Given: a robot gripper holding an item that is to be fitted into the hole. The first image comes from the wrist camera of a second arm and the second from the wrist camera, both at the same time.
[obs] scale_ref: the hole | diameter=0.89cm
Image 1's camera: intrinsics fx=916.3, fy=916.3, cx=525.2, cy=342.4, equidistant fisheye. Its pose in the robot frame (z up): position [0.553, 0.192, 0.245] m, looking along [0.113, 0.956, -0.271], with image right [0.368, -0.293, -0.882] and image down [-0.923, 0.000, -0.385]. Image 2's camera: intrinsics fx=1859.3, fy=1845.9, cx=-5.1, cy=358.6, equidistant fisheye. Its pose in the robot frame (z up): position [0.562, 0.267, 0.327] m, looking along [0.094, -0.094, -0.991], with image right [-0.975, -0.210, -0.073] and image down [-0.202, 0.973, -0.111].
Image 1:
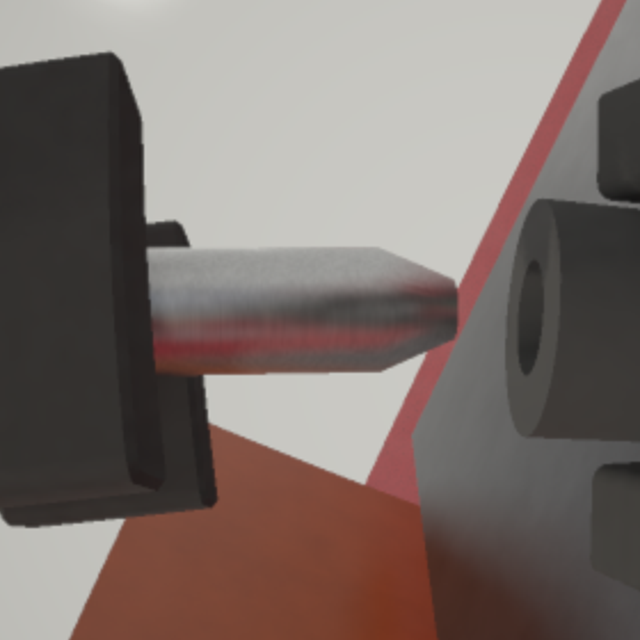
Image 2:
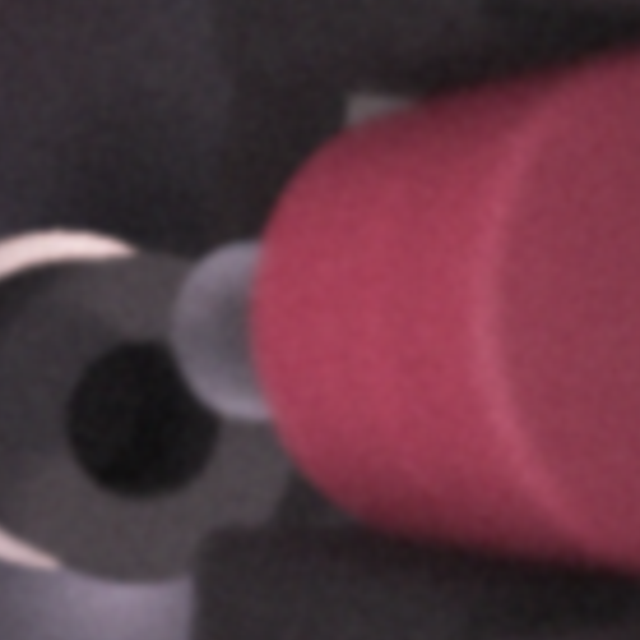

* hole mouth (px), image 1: [529, 317]
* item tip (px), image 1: [452, 309]
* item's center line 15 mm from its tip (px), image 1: [235, 311]
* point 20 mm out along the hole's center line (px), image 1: [266, 298]
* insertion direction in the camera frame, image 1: [0.97, 0.07, 0.21]
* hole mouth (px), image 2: [144, 420]
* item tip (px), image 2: [209, 333]
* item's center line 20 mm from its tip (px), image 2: [413, 322]
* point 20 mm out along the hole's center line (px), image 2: [282, 452]
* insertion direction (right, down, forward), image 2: [-0.23, -0.04, 0.97]
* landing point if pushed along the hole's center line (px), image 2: [167, 329]
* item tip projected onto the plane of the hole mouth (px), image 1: [545, 316]
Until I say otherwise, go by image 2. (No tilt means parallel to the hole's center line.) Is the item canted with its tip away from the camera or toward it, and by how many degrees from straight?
Tip toward the camera, 5°
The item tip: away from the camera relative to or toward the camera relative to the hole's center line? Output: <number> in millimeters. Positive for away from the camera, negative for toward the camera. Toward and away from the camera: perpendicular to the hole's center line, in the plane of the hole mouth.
0.5
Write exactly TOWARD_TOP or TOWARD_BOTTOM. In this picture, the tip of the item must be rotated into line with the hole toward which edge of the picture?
TOWARD_TOP
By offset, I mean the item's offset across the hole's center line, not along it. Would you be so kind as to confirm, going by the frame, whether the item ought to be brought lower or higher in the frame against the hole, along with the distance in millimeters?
Lower, 5.1 mm
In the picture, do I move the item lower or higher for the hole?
Move it lower in the picture.
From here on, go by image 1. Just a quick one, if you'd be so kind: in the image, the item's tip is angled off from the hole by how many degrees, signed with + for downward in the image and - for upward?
-4°
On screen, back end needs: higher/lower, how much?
Higher, 4°
